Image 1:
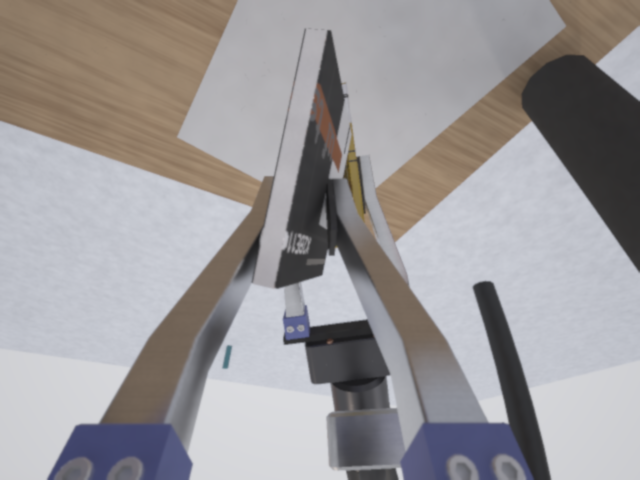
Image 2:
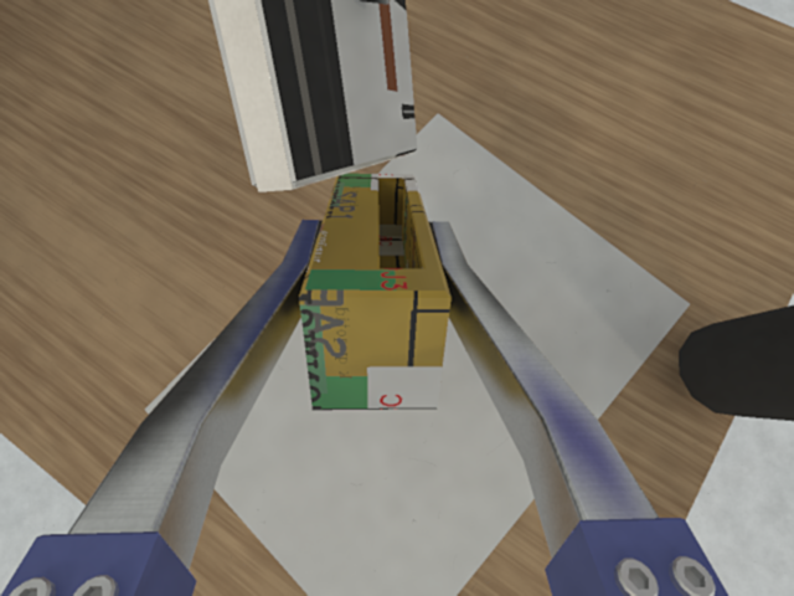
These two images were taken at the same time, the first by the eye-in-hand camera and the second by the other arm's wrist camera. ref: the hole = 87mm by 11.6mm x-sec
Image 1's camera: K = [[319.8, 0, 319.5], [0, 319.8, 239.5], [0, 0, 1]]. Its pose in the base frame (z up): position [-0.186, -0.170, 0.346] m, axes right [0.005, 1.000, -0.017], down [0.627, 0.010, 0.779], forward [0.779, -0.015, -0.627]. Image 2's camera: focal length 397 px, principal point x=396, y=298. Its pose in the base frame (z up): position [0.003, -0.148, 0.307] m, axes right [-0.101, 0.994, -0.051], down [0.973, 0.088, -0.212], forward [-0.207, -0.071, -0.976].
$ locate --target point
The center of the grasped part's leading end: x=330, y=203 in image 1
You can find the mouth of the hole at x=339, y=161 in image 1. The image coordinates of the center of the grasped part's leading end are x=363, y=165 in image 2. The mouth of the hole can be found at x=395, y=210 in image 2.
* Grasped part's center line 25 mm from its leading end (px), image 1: x=323, y=195
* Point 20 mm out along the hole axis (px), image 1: x=341, y=155
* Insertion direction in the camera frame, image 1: [0.02, -0.09, 1.00]
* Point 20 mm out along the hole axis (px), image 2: x=396, y=151
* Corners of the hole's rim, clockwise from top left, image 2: x=378, y=176, x=404, y=176, x=423, y=268, x=379, y=267
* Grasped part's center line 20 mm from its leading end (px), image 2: x=352, y=81
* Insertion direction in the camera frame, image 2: [-0.03, 0.85, 0.53]
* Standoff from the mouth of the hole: 21.8 mm
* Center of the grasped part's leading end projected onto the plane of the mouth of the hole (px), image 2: x=364, y=240
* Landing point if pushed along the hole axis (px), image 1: x=329, y=204
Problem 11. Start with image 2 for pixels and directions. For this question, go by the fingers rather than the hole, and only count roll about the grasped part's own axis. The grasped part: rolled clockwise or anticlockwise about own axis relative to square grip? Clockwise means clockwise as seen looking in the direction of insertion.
Clockwise
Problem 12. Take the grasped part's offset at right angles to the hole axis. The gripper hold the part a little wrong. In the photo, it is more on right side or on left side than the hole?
Left side
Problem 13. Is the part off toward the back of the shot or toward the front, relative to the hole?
Toward the front
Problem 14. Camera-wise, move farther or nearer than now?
Farther
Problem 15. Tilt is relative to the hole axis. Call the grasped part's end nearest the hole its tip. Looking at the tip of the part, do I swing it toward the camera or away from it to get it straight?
Away
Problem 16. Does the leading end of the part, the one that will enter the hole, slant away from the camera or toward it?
toward
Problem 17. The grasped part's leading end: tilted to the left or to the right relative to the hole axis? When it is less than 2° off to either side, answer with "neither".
Right
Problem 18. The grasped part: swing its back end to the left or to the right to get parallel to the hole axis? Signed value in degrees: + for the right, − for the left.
7.5
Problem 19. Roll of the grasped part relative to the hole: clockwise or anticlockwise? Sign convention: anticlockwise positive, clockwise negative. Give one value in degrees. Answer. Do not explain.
-19.0
